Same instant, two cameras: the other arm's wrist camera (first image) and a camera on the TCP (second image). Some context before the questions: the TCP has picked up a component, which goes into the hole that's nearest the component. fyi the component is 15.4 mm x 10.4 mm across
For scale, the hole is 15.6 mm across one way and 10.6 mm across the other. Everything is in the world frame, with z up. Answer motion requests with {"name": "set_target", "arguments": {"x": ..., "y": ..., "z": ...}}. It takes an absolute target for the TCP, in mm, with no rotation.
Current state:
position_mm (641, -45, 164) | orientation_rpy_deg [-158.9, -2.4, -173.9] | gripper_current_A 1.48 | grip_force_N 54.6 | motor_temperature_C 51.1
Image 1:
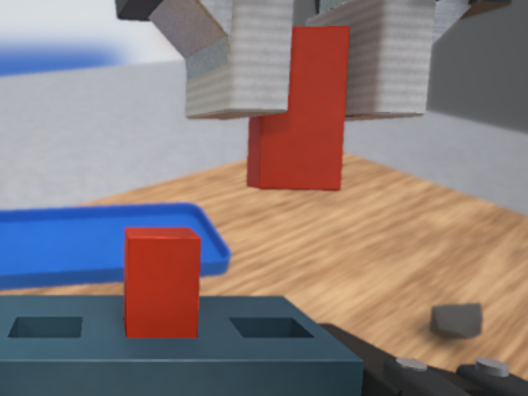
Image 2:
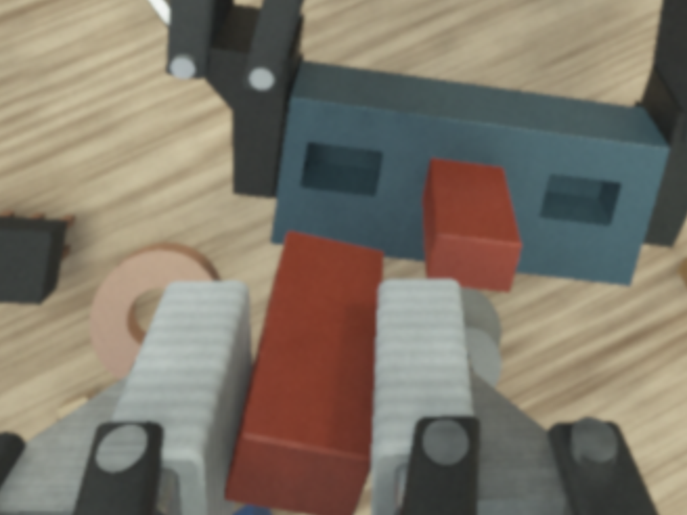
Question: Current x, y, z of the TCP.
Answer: (641, -45, 164)
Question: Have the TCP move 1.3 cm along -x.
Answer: {"name": "set_target", "arguments": {"x": 628, "y": -45, "z": 164}}
